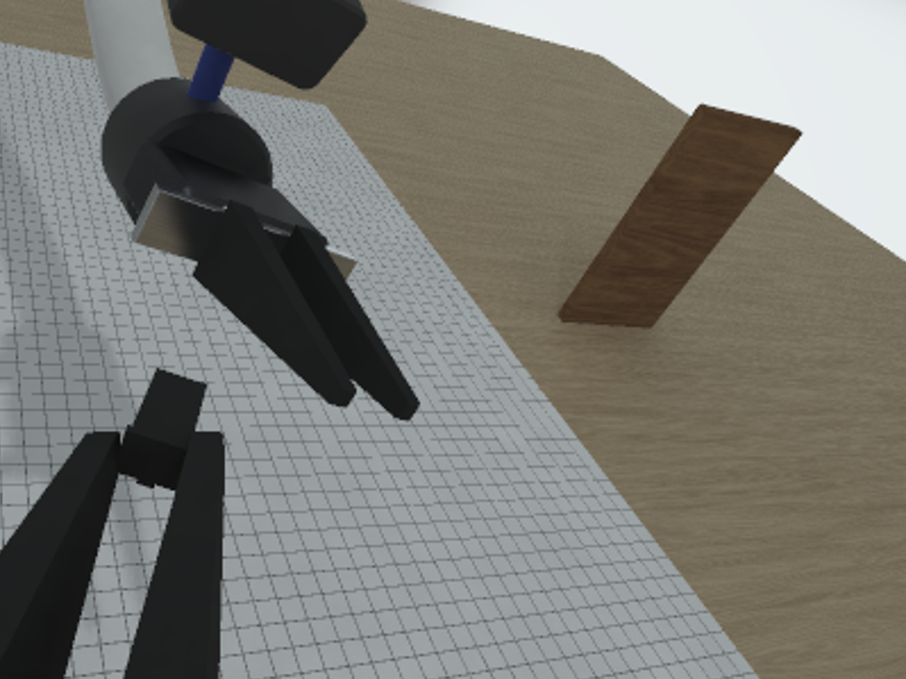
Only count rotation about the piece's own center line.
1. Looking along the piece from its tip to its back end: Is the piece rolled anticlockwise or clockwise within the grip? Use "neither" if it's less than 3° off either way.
Anticlockwise

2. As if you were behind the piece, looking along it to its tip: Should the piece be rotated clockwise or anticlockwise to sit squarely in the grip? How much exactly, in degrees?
20° anticlockwise

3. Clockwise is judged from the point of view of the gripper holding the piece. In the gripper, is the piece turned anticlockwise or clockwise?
Clockwise
